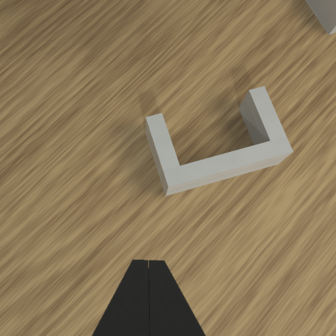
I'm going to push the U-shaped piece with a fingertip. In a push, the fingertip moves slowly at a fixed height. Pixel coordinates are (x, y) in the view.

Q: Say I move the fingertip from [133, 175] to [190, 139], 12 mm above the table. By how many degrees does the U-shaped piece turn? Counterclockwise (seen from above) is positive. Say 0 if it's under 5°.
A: -11
